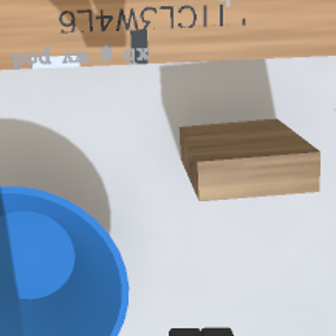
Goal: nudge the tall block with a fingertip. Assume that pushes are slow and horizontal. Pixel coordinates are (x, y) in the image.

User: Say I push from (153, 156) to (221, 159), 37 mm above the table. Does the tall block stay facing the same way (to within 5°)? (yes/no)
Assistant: yes
